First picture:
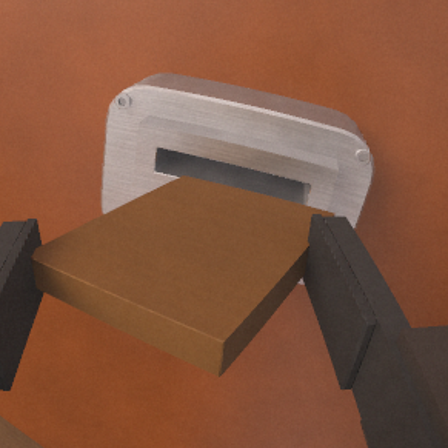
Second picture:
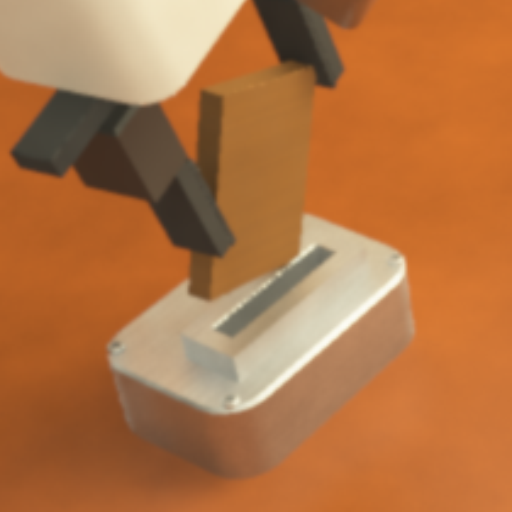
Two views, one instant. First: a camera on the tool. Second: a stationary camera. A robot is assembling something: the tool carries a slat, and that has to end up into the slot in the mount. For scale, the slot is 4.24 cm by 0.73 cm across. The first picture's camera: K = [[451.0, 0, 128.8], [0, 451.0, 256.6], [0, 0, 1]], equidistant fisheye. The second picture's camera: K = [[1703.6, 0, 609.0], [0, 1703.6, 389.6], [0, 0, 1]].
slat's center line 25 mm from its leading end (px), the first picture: (202, 241)
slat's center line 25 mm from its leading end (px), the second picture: (252, 186)
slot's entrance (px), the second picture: (275, 289)
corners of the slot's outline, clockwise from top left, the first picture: (157, 147), (311, 185), (304, 209), (154, 172)

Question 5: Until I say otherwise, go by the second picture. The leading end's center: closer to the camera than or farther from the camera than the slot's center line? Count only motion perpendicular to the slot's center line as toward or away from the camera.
closer

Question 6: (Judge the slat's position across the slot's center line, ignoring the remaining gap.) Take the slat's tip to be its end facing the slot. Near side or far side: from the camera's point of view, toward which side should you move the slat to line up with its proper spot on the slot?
Far side

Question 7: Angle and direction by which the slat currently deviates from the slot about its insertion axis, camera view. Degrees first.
9° counterclockwise

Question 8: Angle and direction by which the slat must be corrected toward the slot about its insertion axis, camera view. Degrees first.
9° clockwise

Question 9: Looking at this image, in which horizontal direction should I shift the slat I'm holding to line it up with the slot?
To the right.
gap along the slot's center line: 9.0 mm
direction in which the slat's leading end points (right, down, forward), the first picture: [0.63, -0.40, 0.67]
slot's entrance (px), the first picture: (231, 177)
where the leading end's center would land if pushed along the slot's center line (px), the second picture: (251, 301)

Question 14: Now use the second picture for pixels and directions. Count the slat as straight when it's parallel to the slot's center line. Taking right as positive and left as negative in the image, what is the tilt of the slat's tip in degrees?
-15°
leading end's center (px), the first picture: (253, 204)

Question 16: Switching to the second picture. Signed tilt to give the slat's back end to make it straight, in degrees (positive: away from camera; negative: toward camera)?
-14°
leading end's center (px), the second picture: (245, 275)
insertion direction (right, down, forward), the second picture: [0.03, 0.74, 0.68]
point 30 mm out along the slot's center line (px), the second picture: (256, 199)
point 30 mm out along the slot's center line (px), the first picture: (212, 229)
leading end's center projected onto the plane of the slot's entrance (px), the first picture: (256, 190)
